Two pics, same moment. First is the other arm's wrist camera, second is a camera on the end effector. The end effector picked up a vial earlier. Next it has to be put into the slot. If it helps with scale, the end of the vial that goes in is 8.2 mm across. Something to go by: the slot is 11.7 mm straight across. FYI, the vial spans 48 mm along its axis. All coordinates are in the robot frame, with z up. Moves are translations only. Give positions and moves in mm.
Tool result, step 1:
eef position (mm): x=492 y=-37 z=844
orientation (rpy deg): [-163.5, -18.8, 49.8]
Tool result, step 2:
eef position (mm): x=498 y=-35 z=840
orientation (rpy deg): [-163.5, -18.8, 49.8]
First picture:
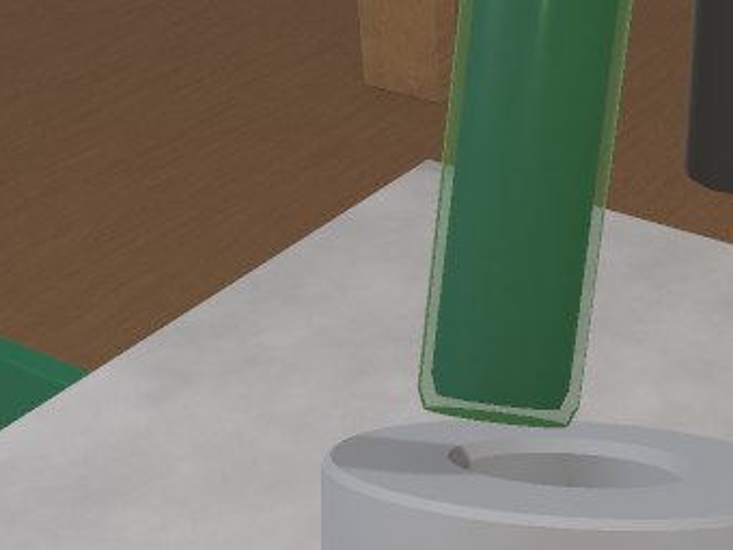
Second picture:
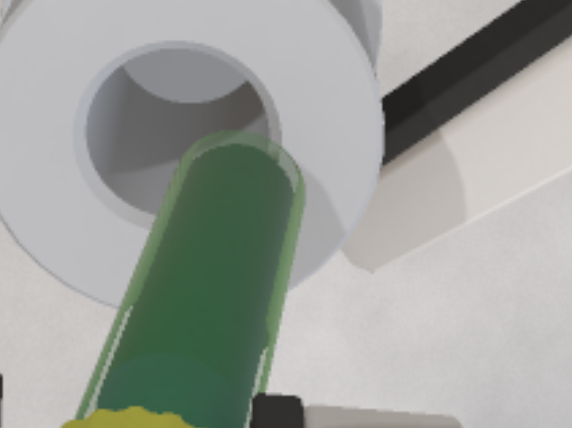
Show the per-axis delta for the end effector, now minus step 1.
x=6 y=2 z=-4
